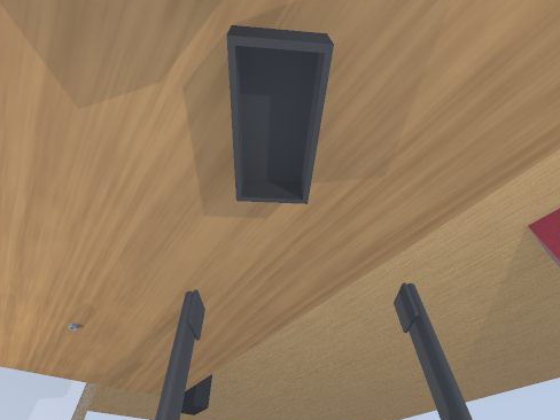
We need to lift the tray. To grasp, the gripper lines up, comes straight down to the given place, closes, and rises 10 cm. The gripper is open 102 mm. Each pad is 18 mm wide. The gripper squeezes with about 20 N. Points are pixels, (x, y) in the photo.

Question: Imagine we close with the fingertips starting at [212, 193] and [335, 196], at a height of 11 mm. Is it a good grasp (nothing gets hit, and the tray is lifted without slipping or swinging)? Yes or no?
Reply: Yes
